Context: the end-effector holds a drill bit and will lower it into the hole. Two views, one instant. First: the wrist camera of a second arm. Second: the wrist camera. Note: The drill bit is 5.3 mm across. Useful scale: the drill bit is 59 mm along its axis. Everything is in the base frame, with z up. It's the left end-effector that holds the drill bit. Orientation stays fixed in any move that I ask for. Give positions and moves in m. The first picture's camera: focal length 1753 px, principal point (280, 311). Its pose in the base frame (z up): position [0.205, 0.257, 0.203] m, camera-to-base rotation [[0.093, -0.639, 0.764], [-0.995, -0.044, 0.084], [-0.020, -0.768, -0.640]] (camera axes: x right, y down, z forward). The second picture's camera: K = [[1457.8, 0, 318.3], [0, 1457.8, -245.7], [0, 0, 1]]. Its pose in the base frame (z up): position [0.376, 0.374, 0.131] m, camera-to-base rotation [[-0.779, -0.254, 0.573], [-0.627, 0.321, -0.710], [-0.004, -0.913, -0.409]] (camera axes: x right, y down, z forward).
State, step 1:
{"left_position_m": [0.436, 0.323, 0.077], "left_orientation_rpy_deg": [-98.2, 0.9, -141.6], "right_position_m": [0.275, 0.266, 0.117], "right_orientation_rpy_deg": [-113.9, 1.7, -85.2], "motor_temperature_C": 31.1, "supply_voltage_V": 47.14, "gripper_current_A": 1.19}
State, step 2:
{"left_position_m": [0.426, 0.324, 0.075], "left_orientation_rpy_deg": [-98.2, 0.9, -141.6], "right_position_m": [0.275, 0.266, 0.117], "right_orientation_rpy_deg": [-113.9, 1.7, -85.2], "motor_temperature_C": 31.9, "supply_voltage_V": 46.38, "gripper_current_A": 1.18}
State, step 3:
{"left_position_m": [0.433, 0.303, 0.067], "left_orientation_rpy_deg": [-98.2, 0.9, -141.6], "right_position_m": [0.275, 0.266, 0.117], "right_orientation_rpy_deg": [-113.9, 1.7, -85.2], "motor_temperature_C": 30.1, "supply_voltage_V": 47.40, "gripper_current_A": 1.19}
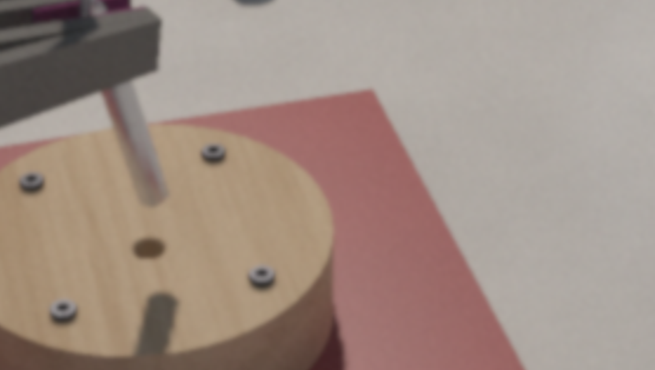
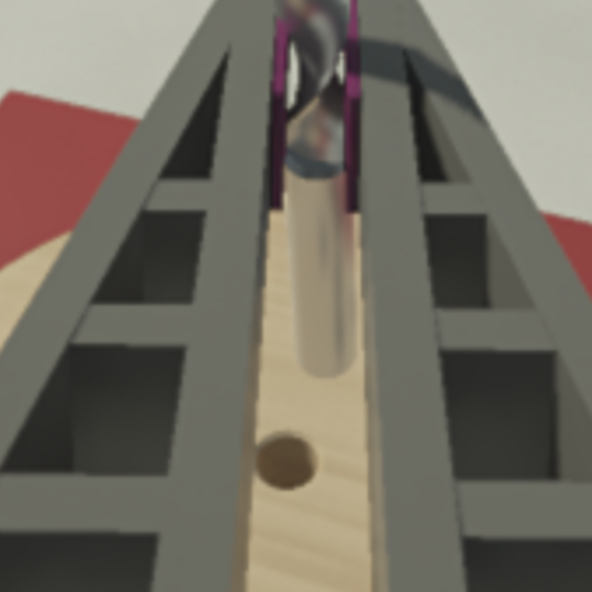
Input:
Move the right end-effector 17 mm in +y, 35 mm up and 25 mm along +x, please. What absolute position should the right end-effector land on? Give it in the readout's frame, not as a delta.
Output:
[0.300, 0.283, 0.152]
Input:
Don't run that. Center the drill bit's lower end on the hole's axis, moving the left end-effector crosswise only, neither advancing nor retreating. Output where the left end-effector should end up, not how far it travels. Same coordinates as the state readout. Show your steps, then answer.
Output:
Now at [0.433, 0.303, 0.067]
Move by [0.003, 0.002, 0.000]
x: 0.433 + 0.003 = 0.436
y: 0.303 + 0.002 = 0.305
z: 0.067 + 0.000 = 0.067
Final answer: [0.436, 0.305, 0.067]
